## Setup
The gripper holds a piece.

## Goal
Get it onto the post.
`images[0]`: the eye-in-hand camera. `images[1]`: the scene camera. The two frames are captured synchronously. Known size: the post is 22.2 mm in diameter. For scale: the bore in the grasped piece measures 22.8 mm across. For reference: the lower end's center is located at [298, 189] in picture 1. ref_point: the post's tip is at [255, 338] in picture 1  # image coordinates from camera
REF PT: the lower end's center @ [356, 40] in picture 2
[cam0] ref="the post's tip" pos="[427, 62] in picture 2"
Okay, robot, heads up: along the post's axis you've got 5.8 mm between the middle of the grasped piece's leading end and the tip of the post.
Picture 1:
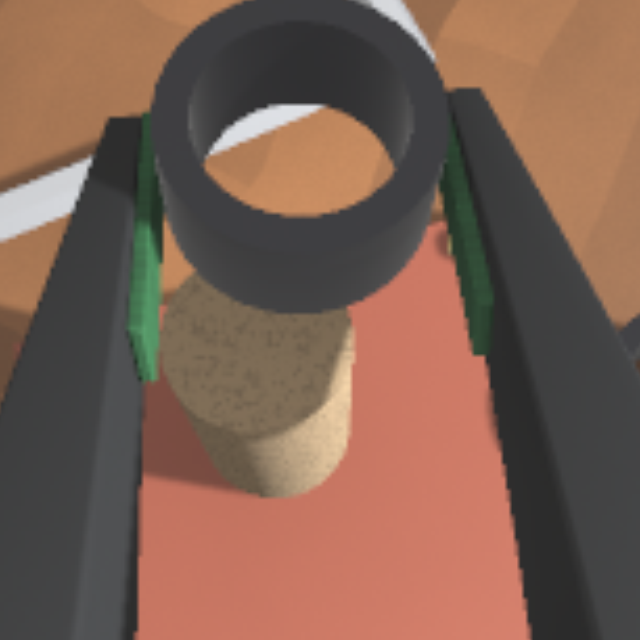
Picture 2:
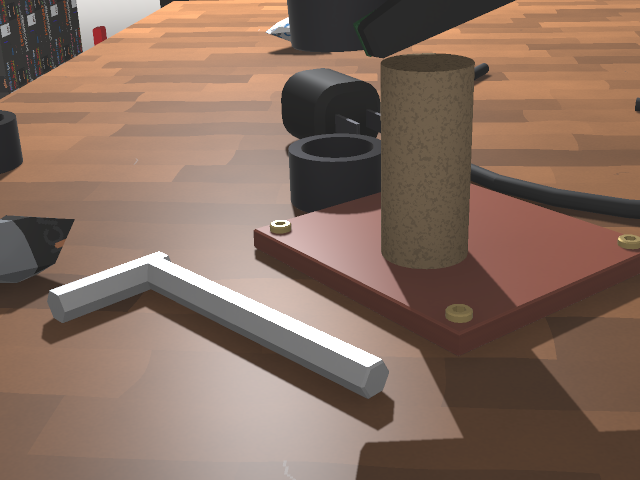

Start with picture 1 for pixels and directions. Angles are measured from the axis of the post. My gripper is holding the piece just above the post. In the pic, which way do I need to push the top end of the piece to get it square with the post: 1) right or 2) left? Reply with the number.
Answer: 2
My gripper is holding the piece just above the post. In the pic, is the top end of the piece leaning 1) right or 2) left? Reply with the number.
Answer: 1
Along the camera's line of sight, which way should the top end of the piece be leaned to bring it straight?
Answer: Toward the camera
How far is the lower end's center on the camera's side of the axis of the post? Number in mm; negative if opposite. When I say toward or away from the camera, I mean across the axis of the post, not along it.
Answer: -15
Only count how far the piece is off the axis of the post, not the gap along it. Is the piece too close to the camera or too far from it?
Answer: Too far
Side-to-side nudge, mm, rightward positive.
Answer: -7 mm
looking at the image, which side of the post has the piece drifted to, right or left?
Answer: right
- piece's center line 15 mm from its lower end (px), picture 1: [300, 125]
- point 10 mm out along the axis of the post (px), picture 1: [249, 312]
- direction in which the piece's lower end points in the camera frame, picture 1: [0.06, 0.53, 0.84]
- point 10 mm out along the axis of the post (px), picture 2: [428, 19]
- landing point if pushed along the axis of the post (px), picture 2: [357, 64]
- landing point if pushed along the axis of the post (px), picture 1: [300, 208]
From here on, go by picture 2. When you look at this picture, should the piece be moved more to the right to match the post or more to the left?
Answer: right
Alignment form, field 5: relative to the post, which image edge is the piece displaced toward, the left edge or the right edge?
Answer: Left edge
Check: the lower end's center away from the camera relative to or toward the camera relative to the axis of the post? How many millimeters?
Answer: toward, 2 mm
